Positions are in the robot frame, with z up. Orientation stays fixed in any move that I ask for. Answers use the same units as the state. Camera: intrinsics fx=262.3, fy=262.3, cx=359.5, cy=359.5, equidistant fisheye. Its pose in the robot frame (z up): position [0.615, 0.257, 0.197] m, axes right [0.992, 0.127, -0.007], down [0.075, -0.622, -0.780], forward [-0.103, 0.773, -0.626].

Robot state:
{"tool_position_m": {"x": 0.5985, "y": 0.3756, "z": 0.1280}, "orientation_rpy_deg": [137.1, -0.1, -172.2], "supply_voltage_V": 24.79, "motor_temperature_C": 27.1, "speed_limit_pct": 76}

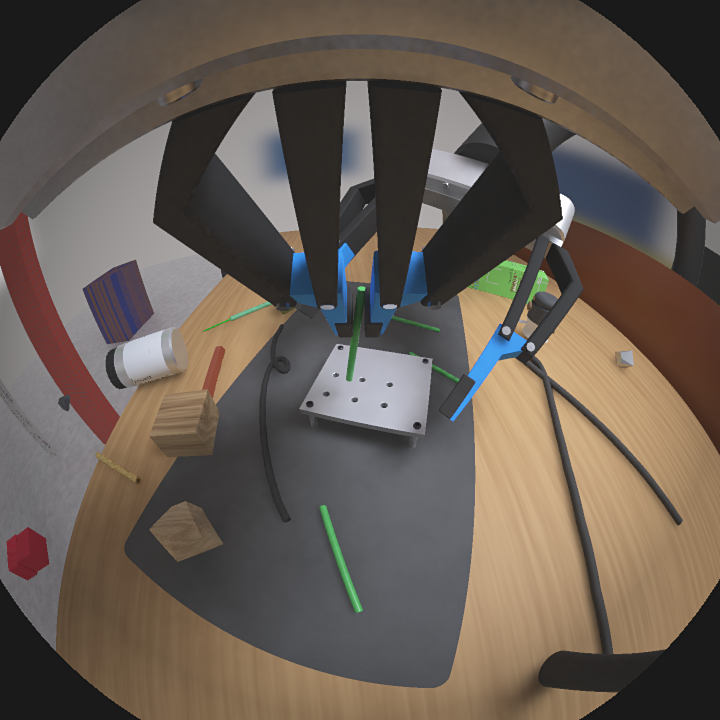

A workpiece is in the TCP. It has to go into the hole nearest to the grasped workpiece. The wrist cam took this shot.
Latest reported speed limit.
76%
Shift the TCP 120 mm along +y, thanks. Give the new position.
{"x": 0.5985, "y": 0.4956, "z": 0.1280}
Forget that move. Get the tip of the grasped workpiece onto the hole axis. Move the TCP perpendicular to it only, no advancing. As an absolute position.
{"x": 0.6017, "y": 0.3746, "z": 0.1280}
